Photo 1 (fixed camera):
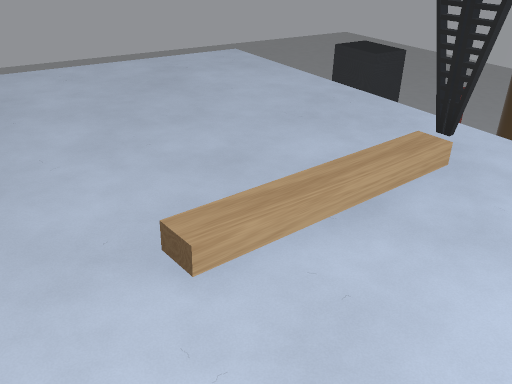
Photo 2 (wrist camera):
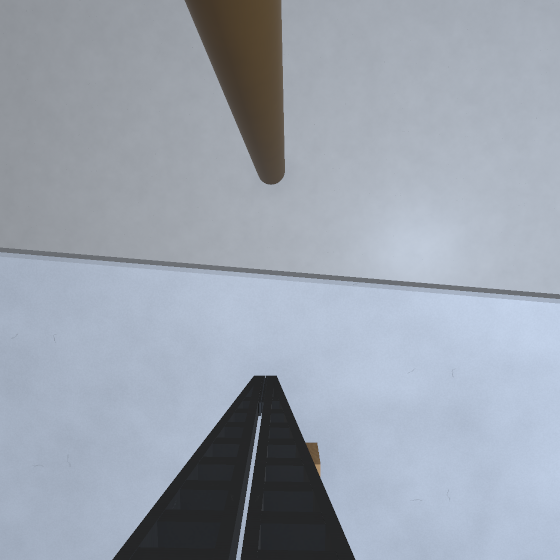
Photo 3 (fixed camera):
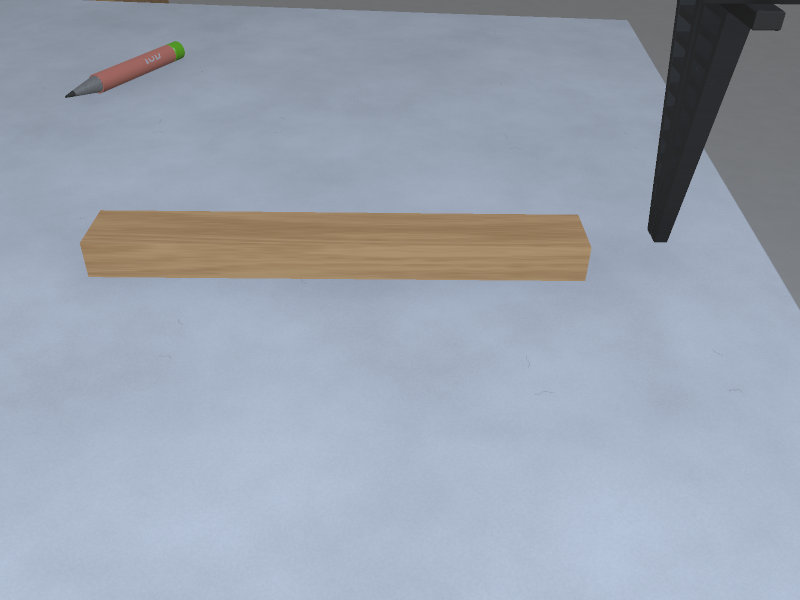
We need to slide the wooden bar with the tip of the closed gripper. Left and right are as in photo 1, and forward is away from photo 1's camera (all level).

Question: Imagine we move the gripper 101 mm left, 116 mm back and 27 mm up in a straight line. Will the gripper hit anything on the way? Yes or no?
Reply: Yes
